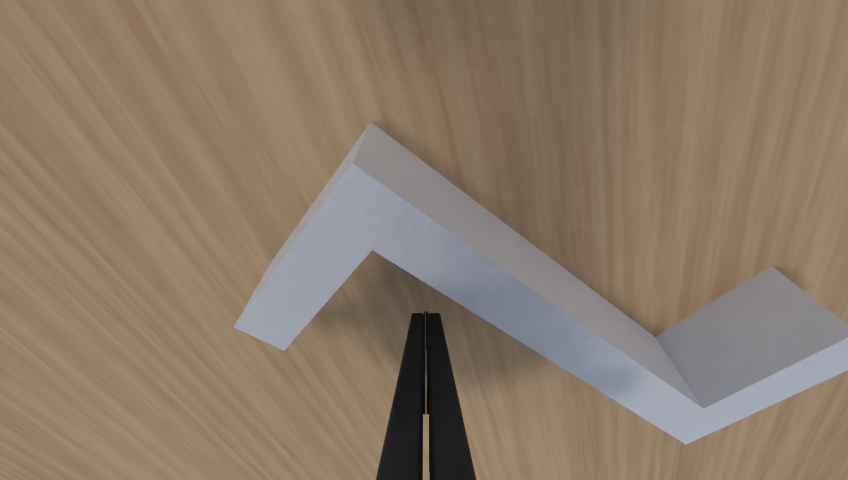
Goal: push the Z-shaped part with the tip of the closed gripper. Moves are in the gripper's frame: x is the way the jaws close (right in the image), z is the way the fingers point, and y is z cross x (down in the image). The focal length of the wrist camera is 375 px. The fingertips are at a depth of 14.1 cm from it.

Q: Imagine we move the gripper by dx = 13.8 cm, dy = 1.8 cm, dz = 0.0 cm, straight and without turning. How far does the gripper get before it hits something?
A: About 3.6 cm
